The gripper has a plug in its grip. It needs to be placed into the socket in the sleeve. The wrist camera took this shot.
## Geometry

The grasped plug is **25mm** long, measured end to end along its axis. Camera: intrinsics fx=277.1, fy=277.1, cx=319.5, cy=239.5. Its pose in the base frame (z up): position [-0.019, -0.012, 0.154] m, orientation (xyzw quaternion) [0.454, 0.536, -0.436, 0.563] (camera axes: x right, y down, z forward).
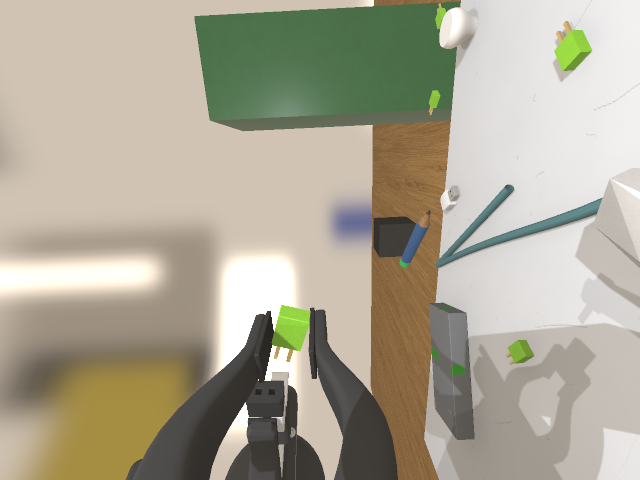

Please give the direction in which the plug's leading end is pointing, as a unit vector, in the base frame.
[0.91, -0.29, 0.30]
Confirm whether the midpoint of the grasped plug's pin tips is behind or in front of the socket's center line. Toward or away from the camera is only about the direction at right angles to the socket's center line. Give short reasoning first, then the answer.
Leading end at (281, 358), socket at (265, 391)
Gap along the axis ≈ 7.3 mm
Pushed straight in, it lands at (282, 369)
Its miss has a component of 18.2 px away from the viewer
Scale that way ≈ 2.4 px/mm
Offset = 18.2 / 2.4 = 7.6 mm
=> behind
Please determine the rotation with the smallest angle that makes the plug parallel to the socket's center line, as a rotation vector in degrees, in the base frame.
[5, 11, -3]
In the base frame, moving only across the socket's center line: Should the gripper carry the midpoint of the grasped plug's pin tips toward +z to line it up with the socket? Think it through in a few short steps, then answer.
Move to the right ≈ -7.3 mm, along [0.01, -0.22, -0.98]
Move away from the viewer ≈ -7.6 mm, along [-0.37, -0.91, 0.20]
z: -7.3 × -0.98 + -7.6 × 0.2 = 5.6 mm
=> yes
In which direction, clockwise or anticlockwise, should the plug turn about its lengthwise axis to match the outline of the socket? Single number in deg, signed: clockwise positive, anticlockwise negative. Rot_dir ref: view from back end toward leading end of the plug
-5
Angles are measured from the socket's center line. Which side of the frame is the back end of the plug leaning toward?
Right
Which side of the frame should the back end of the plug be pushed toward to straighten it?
Left
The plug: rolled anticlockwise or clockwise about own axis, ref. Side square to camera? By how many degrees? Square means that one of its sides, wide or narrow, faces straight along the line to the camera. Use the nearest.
5° anticlockwise
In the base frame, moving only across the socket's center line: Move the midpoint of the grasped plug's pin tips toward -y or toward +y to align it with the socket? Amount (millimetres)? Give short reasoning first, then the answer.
Move to the right ≈ -7.3 mm, along [0.01, -0.22, -0.98]
Move away from the viewer ≈ -7.6 mm, along [-0.37, -0.91, 0.20]
y: -7.3 × -0.22 + -7.6 × -0.91 = 8.5 mm
=> 8.5 mm +y
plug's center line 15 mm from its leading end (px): (289, 333)
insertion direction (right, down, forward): [-0.04, 0.84, 0.54]
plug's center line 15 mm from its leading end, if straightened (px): (280, 334)
